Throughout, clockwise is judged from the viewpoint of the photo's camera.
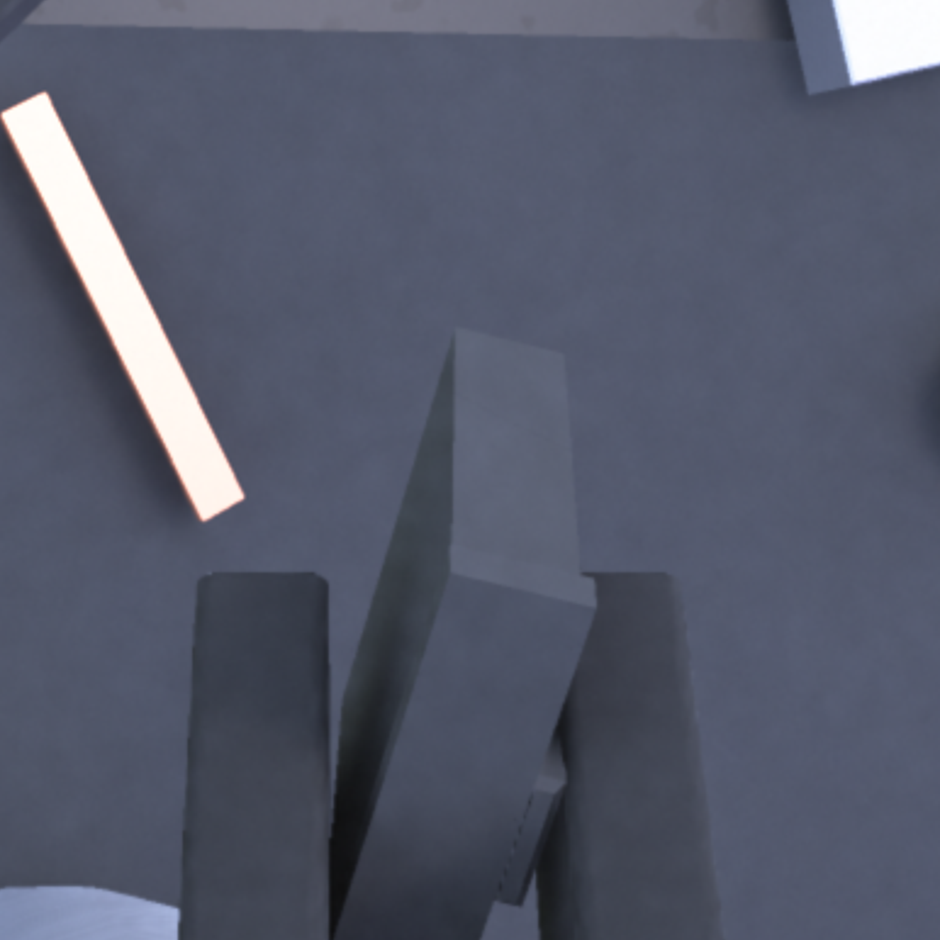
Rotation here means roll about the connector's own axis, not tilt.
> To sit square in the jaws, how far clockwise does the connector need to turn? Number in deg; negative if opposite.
-14.1
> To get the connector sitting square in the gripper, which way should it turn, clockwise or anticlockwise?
Anticlockwise
